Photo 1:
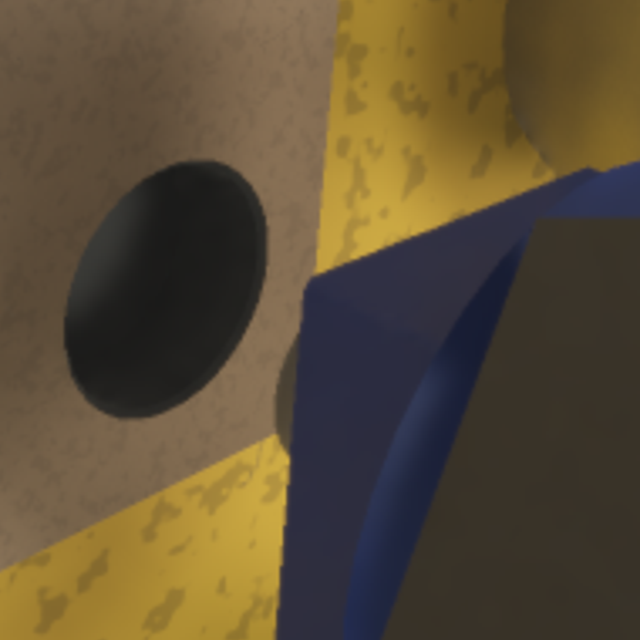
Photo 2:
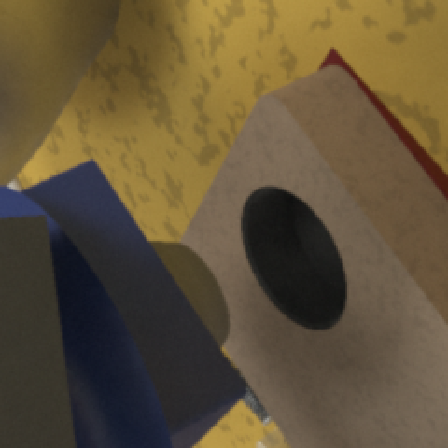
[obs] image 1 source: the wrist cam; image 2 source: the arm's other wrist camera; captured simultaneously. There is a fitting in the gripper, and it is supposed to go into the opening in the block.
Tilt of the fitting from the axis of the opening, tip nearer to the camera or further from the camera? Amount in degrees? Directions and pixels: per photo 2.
0 degrees

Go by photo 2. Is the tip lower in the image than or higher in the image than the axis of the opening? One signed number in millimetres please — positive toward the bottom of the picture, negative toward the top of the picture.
-2.2

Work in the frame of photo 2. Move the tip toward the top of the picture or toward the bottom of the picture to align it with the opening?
Down
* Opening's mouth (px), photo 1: (172, 292)
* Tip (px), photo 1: (342, 370)
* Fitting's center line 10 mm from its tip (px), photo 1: (428, 411)
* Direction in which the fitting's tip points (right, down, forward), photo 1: [-0.86, -0.39, 0.33]
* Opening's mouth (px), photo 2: (291, 259)
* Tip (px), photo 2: (194, 294)
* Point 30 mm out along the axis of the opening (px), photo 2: (144, 336)
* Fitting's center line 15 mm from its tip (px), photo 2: (117, 334)
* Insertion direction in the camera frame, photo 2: [0.86, -0.44, 0.28]
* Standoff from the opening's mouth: 19.2 mm
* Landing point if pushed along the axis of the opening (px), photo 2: (286, 247)
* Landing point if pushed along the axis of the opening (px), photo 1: (187, 296)
